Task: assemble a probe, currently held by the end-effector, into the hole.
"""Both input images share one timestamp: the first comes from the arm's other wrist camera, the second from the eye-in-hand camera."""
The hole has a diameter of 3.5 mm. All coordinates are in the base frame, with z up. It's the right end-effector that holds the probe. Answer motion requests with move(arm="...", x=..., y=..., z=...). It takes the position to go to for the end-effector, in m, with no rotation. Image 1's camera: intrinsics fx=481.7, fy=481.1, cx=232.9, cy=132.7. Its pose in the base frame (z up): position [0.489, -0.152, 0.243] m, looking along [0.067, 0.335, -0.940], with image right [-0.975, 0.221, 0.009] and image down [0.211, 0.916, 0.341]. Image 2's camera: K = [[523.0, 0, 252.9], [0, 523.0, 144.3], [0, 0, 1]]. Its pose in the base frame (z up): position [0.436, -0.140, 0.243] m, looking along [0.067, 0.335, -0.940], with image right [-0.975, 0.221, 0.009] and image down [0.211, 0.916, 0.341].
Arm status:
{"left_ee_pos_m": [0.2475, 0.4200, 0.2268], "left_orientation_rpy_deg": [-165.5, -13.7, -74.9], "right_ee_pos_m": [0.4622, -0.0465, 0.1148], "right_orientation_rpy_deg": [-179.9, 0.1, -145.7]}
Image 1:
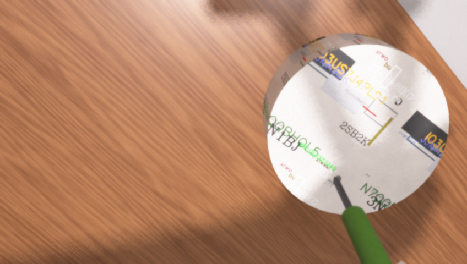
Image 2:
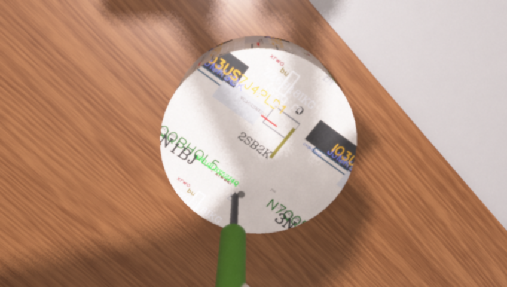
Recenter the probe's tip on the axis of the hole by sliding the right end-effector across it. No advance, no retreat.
move(arm="right", x=0.4603, y=-0.0437, z=0.1148)
